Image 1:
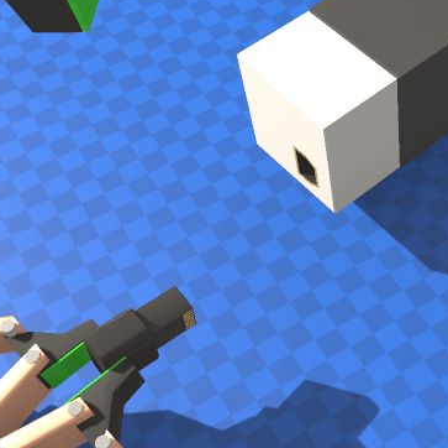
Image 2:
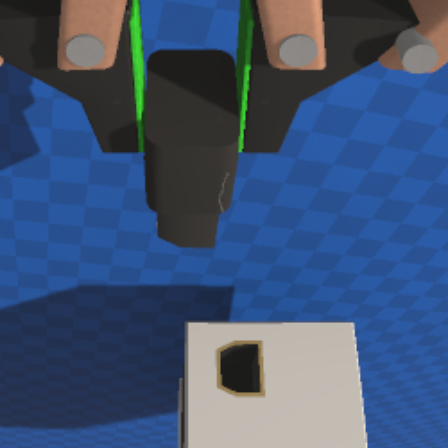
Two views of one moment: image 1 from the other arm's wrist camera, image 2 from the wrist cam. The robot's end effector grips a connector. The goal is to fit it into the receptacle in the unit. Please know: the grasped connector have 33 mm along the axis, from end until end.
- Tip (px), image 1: (186, 306)
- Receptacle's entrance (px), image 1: (306, 168)
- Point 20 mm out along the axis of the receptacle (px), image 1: (263, 198)
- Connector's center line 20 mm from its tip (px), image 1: (133, 340)
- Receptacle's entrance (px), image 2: (240, 368)
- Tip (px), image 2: (185, 215)
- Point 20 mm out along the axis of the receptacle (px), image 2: (247, 337)
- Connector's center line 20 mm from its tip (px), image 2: (189, 149)
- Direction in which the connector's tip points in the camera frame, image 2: [0.01, 0.40, 0.91]
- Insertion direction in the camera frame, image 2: [0.02, 0.49, 0.87]
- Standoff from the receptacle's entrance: 65.6 mm
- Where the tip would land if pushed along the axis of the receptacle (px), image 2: (182, 356)
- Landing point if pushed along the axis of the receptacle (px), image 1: (334, 198)
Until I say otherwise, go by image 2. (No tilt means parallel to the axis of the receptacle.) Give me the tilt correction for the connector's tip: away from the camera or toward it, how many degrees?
Toward the camera, 5°
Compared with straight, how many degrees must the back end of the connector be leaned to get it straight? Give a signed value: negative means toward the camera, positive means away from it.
+5°
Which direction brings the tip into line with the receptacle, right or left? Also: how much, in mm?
Right, 15.9 mm
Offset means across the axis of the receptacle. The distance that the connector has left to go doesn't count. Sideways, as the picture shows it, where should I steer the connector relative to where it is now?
Further right
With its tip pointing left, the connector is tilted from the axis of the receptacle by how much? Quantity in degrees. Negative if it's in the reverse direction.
+2
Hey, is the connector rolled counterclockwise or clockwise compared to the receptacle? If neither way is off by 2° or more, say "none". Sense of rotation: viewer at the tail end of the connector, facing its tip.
none
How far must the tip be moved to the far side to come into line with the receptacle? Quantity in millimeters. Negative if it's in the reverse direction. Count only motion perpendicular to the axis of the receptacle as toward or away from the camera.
-1.2
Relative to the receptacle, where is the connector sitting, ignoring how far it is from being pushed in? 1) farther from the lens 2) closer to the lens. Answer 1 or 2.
1
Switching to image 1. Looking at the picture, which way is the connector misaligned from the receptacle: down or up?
Down
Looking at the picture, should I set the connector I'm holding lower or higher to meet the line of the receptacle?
higher
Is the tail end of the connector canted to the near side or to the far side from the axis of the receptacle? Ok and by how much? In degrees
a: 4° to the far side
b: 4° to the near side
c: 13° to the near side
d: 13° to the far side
b
